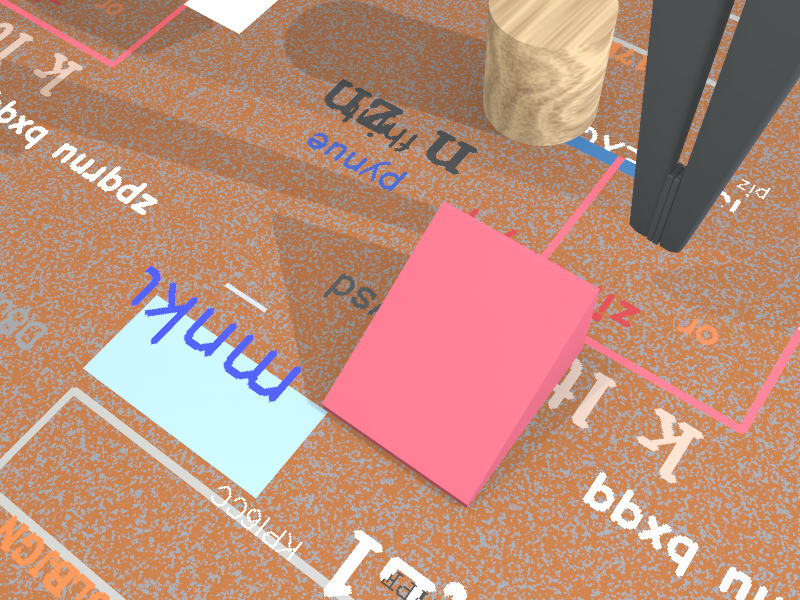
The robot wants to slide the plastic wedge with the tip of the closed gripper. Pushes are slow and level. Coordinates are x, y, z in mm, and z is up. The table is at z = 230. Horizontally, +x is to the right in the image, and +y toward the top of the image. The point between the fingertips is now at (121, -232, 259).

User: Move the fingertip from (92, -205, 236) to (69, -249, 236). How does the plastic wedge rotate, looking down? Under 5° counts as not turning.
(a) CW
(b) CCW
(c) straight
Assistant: c
